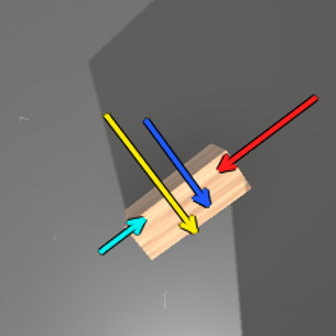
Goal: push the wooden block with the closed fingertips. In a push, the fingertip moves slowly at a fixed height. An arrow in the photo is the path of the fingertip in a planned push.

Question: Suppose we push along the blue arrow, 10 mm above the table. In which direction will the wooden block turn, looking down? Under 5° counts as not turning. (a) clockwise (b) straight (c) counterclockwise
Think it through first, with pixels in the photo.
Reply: The push goes from (146, 121) to (207, 204).
In the photo, it goes mostly down.
The center of mass is at (182, 200).
The push's line passes right of the center of mass.
Pushing down, right of the center of mass, turns it clockwise.
Answer: a
